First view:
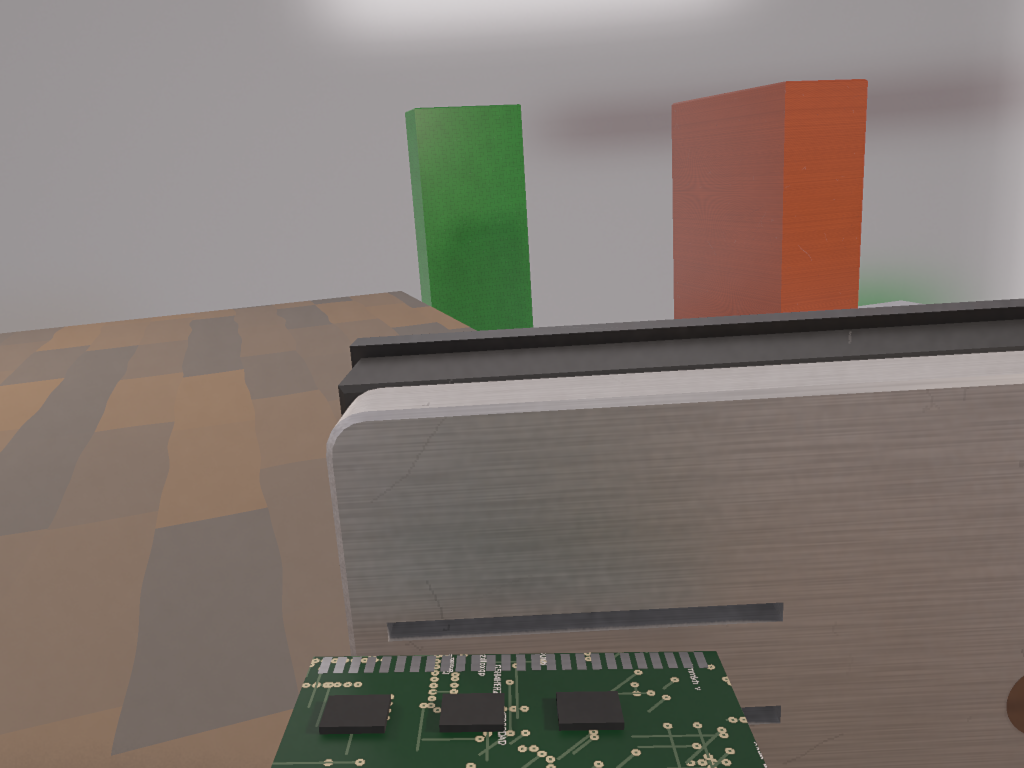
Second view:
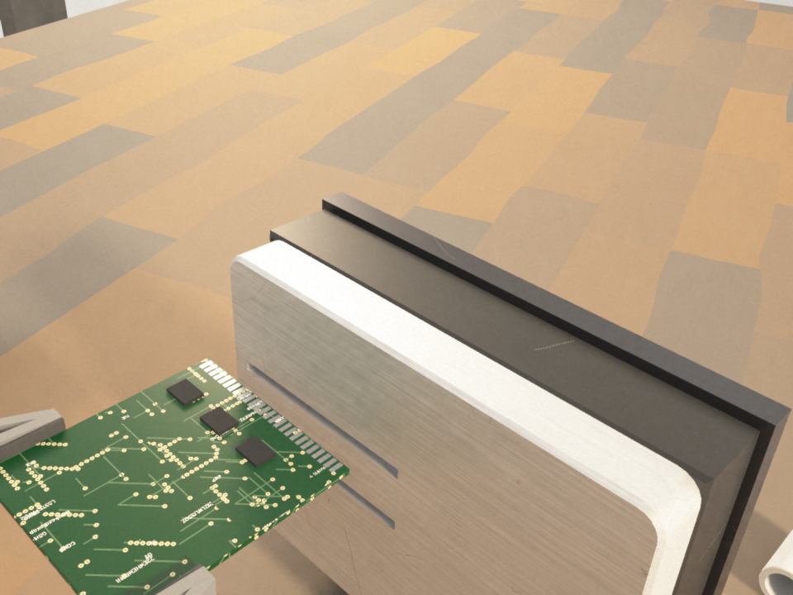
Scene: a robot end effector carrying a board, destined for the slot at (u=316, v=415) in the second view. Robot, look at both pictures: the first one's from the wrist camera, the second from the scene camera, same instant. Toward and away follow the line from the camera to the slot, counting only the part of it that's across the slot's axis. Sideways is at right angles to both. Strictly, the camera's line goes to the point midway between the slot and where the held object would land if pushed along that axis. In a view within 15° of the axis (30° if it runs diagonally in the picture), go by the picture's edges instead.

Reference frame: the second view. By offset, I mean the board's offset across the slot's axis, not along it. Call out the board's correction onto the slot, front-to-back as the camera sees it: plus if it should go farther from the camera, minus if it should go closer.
-8.0 mm

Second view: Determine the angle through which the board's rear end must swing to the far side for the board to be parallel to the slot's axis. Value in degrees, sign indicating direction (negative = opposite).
0

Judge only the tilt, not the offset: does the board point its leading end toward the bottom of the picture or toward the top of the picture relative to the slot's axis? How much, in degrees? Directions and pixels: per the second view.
Up, 1°

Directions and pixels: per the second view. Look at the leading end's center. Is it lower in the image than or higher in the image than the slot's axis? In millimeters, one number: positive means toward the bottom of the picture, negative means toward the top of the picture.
-6.0

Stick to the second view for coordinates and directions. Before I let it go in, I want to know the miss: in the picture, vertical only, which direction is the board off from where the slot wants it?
Up

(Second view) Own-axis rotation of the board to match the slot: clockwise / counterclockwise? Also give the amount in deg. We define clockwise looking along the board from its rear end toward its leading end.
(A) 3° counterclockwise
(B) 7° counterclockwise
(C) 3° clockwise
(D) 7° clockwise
A
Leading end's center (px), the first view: [515, 658]
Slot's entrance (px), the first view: [584, 622]
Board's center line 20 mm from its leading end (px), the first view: [517, 762]
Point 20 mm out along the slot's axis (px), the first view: [597, 712]
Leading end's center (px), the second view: [274, 411]
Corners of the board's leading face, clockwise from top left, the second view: [210, 358], [348, 467], [347, 471], [210, 363]
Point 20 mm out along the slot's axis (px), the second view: [251, 453]
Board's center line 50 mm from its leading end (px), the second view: [92, 518]
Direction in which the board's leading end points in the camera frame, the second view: [0.69, -0.37, 0.63]
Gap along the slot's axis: 5.3 mm
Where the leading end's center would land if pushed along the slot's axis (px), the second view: [291, 402]
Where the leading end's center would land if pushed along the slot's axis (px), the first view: [515, 636]

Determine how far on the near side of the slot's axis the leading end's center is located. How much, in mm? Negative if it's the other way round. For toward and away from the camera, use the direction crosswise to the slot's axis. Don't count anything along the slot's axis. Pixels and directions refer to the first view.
-1.6

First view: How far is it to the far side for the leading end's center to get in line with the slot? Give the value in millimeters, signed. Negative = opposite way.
-1.6
